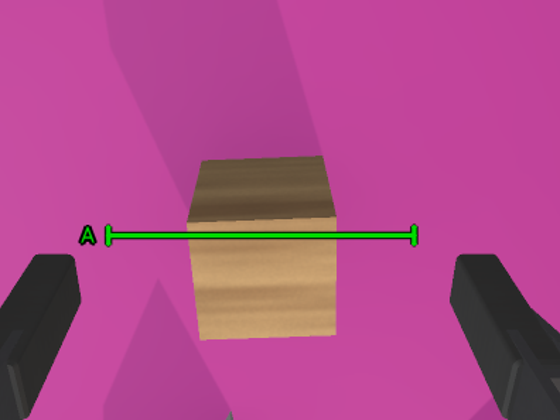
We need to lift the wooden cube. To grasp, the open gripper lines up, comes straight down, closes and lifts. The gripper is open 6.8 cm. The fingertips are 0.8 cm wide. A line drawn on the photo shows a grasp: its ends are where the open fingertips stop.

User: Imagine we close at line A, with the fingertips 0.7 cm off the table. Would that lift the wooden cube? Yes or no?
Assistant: Yes
